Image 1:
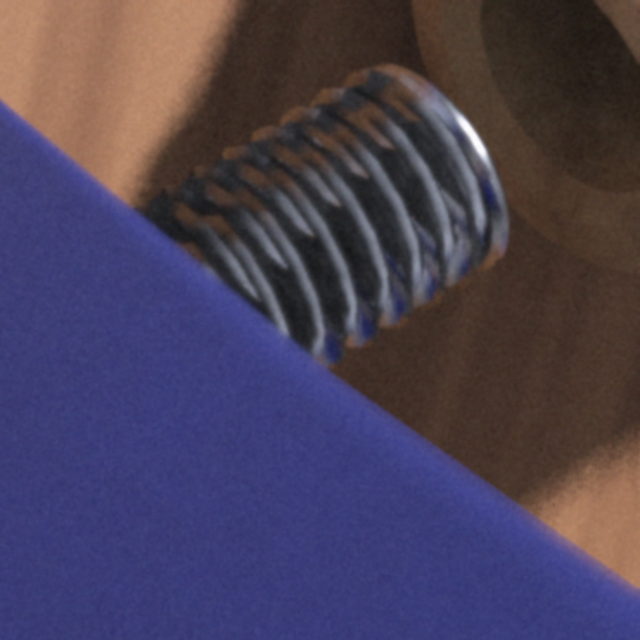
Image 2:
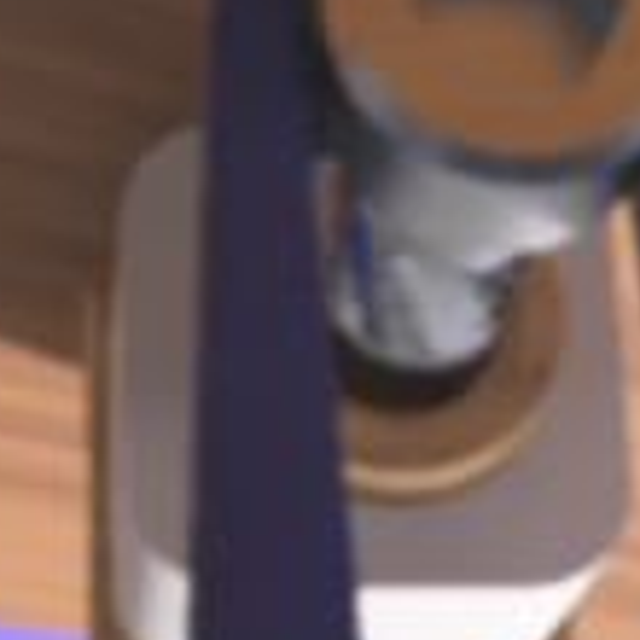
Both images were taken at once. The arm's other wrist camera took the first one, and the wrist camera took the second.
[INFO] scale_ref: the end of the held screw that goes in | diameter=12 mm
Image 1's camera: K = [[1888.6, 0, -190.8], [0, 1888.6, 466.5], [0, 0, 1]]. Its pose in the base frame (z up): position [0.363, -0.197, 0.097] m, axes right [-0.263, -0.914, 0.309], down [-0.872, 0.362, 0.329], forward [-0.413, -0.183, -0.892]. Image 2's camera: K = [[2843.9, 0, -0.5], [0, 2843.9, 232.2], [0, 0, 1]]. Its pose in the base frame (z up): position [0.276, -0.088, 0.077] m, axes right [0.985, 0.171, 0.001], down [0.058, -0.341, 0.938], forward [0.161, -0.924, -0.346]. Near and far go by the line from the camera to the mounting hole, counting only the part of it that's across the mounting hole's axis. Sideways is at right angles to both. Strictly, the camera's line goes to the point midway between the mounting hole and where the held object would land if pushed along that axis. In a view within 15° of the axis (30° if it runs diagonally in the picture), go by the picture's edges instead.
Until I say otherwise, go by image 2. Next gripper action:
It's lined up and straight, so slide it straight in.
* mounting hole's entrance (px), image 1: (547, 91)
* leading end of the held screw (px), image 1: (432, 164)
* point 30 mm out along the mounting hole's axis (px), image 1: (40, 401)
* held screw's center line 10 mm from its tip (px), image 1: (265, 267)
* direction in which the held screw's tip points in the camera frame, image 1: [0.85, -0.52, 0.10]
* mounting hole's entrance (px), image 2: (402, 314)
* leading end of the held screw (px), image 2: (414, 278)
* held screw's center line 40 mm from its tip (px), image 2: (516, 9)
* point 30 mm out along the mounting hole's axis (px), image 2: (469, 139)
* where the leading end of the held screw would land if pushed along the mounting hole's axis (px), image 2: (400, 314)
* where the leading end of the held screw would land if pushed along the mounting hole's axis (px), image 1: (548, 94)
